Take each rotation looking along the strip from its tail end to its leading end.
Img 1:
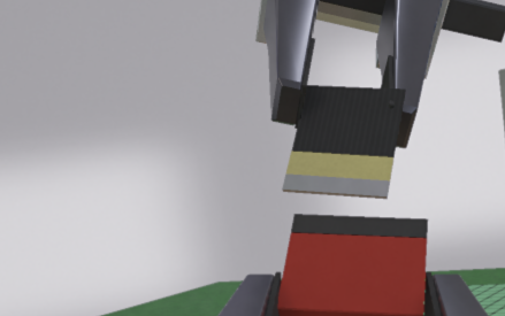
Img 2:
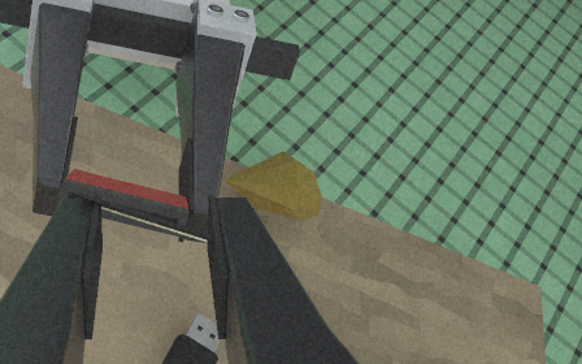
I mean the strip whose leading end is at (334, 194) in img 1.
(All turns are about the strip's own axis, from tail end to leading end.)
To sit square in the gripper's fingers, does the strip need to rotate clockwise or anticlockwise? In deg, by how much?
anticlockwise, 18°

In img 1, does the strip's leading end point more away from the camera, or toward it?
toward
